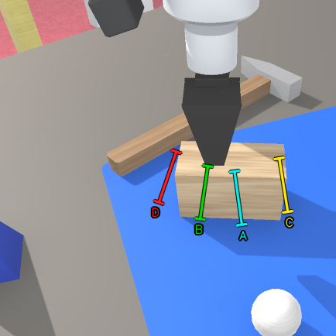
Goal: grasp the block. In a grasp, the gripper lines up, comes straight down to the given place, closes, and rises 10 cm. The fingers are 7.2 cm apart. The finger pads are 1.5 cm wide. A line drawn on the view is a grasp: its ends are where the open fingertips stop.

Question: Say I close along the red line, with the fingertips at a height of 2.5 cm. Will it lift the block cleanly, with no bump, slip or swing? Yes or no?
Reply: No
